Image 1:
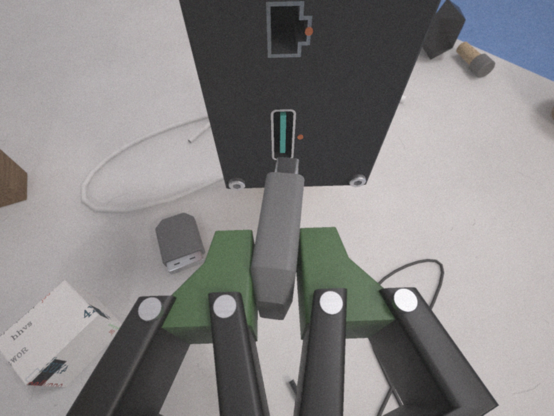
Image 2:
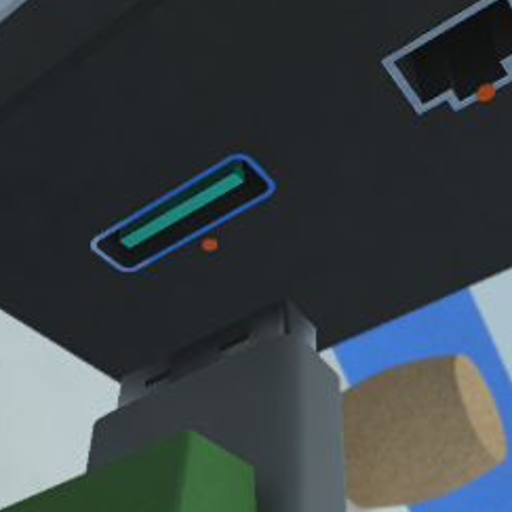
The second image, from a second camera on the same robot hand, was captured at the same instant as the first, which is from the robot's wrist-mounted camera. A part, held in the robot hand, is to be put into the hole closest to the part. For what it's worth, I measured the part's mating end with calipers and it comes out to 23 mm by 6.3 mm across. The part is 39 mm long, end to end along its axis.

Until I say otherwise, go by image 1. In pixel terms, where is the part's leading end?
(287, 181)
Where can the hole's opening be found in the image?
(283, 137)
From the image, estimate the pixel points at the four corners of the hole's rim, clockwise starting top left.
(273, 111), (293, 111), (291, 158), (274, 158)
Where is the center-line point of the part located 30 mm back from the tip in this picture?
(275, 275)
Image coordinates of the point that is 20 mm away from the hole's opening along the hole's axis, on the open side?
(285, 182)
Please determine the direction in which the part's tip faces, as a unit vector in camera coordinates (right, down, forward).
[0.12, -0.85, 0.52]
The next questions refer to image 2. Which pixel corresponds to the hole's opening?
(179, 217)
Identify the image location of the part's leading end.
(214, 355)
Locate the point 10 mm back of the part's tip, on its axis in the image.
(209, 427)
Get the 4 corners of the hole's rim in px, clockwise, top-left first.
(92, 244), (240, 155), (272, 188), (127, 270)
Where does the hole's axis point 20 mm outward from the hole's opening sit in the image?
(183, 347)
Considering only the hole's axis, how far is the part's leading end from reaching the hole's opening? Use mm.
22.7 mm
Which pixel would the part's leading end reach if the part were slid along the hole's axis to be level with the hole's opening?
(206, 203)
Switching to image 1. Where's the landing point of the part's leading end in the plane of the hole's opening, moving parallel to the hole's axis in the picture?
(284, 128)
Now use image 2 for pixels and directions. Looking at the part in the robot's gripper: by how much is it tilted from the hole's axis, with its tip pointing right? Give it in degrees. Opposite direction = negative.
+5
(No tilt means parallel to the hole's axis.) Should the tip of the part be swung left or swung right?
It should be swung left.
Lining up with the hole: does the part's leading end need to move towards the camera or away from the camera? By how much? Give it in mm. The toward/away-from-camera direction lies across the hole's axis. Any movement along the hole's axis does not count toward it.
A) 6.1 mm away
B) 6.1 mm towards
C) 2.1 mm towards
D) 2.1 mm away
D
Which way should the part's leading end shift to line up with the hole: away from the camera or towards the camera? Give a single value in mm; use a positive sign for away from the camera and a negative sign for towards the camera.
+2.1
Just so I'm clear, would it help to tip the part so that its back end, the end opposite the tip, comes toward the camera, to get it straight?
No
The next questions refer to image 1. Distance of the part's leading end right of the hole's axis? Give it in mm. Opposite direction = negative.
+0.6
